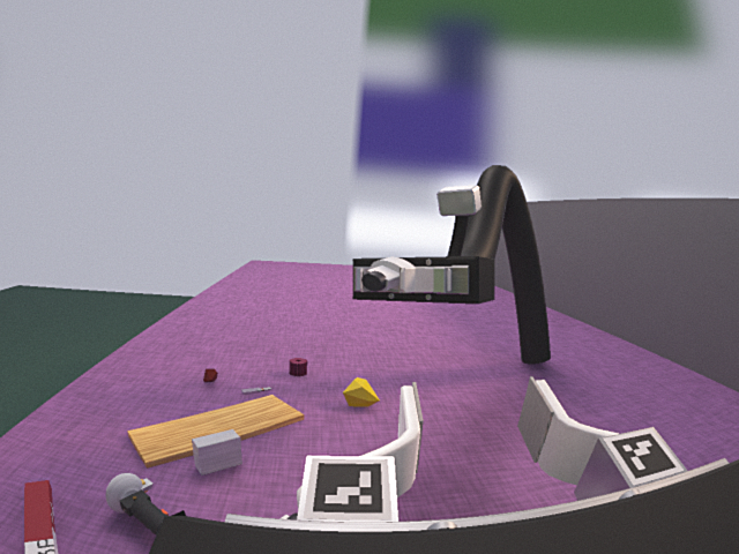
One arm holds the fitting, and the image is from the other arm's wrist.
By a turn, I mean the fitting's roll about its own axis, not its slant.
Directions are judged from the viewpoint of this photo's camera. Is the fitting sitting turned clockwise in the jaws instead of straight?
Yes
